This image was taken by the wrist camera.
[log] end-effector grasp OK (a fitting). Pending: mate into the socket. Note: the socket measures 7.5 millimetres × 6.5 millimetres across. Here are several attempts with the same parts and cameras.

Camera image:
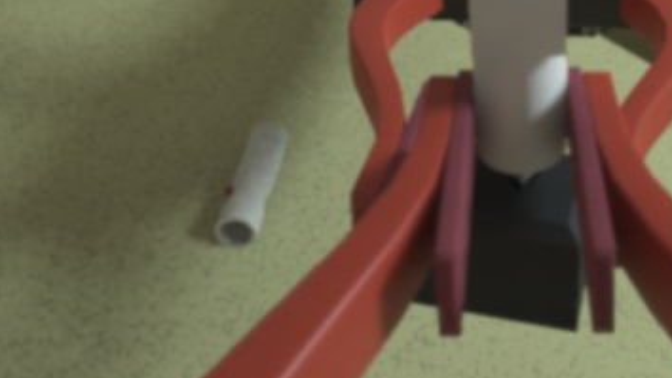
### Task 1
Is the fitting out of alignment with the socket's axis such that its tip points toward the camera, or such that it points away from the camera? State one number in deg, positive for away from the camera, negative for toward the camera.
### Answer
0
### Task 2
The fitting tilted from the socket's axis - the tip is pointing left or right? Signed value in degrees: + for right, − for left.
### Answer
2
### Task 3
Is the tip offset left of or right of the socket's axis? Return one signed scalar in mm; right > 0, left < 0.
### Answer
0.0
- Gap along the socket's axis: 0.2 mm

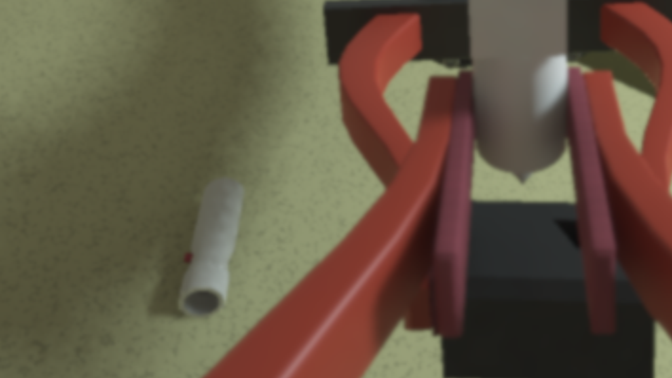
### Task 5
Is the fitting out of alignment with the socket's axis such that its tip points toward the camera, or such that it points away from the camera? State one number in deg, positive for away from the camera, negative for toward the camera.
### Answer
0
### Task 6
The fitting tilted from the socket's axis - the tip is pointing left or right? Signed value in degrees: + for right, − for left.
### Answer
0
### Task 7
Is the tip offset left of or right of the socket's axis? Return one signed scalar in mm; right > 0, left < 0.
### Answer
-8.1
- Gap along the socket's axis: 7.3 mm

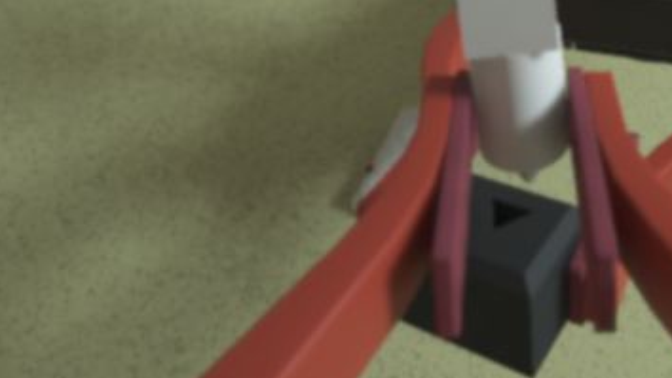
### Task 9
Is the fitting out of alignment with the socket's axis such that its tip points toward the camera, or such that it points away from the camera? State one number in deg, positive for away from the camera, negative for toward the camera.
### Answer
-2
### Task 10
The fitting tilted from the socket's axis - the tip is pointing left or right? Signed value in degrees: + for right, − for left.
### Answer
4
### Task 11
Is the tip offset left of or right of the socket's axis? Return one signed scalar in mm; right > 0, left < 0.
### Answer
3.7
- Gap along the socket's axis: 8.1 mm

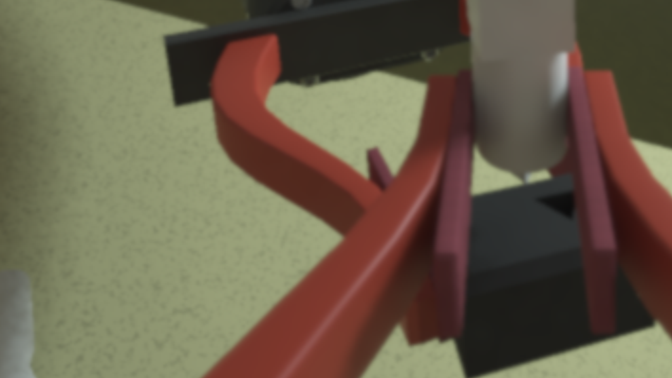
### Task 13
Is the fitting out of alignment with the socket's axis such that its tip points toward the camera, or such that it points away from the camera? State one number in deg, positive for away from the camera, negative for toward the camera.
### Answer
0
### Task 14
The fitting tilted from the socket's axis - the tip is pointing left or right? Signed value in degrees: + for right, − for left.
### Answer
0
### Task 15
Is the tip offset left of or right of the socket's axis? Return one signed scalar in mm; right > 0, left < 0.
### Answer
-6.0
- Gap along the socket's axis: 6.7 mm

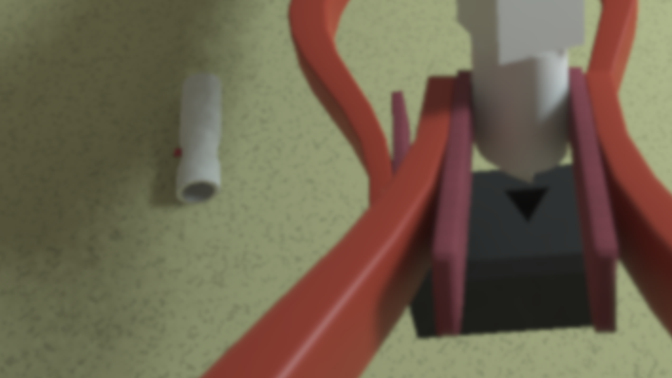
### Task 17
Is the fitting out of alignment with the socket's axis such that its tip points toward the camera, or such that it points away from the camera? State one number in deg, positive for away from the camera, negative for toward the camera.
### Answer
-14
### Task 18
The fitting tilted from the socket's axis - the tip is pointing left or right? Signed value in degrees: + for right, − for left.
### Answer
-5
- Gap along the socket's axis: 9.8 mm

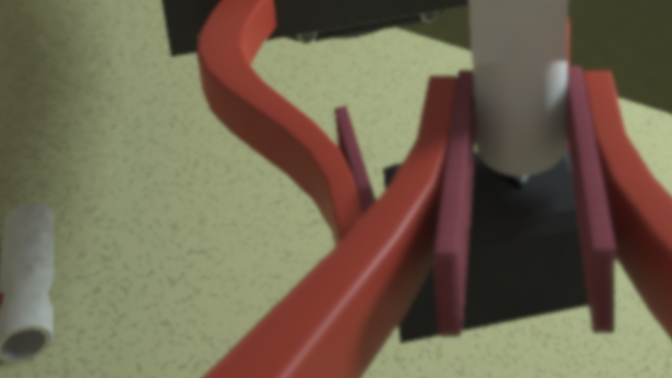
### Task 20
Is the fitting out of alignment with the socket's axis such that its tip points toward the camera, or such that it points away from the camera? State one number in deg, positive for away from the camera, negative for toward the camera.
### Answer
0
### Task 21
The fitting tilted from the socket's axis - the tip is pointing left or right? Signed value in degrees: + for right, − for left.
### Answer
0
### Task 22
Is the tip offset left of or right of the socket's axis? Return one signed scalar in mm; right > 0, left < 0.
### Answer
1.4
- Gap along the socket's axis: 0.2 mm
